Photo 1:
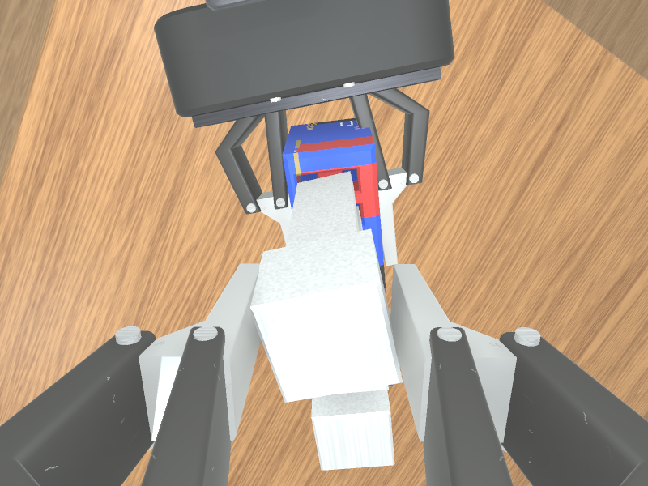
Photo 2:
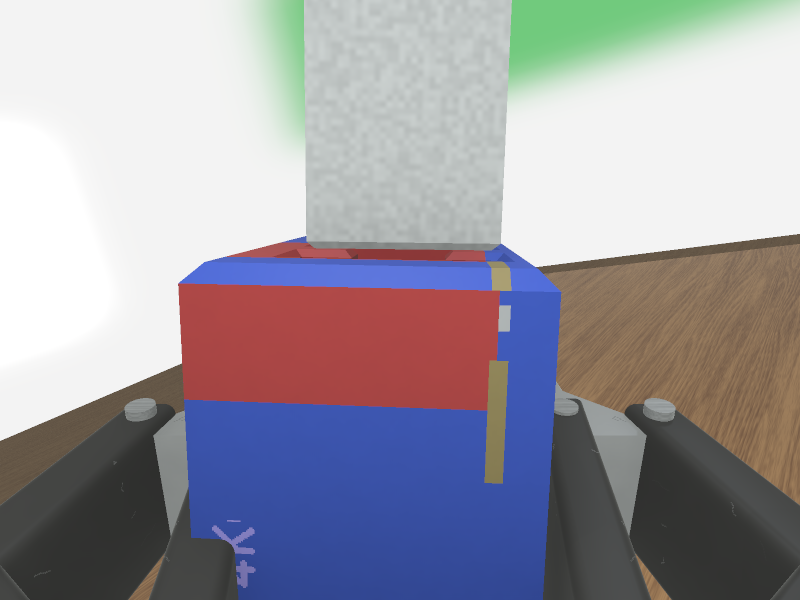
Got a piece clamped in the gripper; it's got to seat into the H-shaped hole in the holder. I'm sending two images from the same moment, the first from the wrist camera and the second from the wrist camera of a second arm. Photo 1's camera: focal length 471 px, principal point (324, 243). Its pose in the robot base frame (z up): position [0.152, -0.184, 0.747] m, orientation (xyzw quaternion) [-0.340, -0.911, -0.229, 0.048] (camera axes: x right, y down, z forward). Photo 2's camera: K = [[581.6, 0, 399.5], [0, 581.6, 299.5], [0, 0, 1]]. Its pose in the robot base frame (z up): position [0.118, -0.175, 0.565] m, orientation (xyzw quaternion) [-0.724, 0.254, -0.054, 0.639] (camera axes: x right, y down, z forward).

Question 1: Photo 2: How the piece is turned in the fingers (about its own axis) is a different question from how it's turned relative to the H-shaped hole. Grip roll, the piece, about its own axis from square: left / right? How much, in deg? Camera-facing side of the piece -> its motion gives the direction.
14° right
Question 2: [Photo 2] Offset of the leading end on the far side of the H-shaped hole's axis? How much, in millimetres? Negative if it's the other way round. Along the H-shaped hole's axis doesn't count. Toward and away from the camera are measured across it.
-0.6
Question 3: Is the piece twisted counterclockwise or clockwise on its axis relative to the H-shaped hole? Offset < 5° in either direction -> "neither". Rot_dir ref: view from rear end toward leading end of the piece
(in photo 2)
Counterclockwise
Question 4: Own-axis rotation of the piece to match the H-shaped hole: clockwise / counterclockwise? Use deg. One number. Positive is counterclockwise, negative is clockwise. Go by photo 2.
-7
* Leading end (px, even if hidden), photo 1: (329, 201)
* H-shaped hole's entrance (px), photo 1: (330, 201)
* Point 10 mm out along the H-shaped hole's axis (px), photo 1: (330, 210)
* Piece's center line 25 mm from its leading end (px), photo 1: (329, 225)
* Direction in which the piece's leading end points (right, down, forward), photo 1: [0.01, -0.46, 0.89]
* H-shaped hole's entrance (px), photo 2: (399, 249)
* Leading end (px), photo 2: (399, 242)
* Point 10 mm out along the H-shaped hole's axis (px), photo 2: (400, 176)
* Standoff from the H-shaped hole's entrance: 1.0 mm
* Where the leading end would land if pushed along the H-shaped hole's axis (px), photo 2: (399, 249)
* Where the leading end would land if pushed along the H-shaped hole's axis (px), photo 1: (329, 200)
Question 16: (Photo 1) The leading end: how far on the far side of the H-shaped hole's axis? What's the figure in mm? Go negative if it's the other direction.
-0.6
